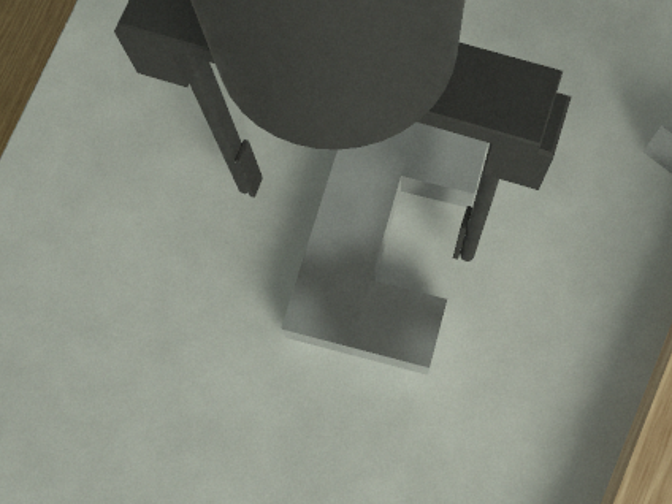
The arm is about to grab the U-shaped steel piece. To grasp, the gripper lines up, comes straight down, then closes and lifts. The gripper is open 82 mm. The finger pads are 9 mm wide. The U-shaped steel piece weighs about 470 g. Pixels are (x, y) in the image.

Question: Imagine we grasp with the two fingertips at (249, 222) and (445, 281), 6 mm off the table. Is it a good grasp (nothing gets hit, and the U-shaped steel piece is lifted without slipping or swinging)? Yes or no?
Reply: Yes
